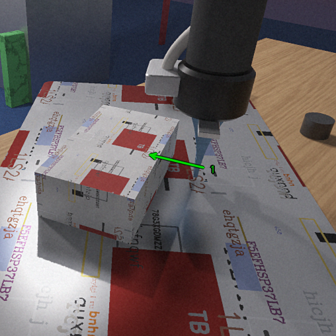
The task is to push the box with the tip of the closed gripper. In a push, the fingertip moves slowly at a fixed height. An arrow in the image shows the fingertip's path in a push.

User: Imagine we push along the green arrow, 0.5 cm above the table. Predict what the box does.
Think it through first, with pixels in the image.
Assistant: The push goes from [203, 167] to [150, 154].
In the image, it goes mostly left.
The center of mass is at [114, 163]. Projected to the push's height, it's at [113, 179].
The push's line passes above the center of mass.
Pushing left, above the center of mass, turns it counterclockwise.
Answer: It slides, and turns counterclockwise by about 15° (seen from above).
